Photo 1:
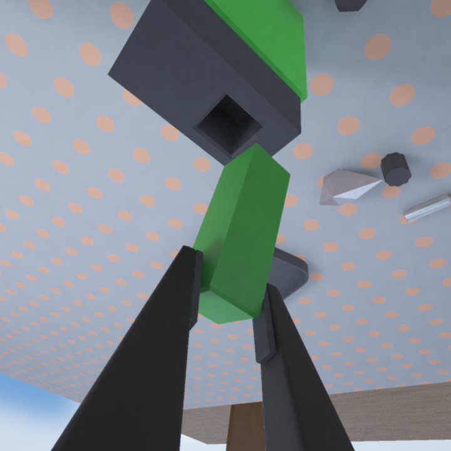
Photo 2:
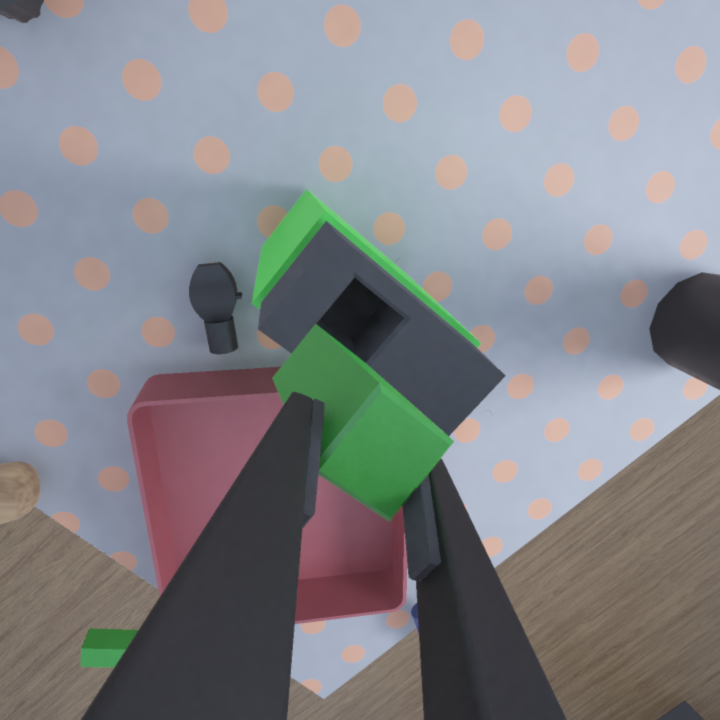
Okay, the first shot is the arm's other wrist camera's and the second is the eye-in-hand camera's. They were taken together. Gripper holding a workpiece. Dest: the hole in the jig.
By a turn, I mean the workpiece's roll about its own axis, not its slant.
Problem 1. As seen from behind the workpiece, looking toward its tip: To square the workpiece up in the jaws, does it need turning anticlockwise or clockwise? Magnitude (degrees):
anticlockwise, 12 degrees
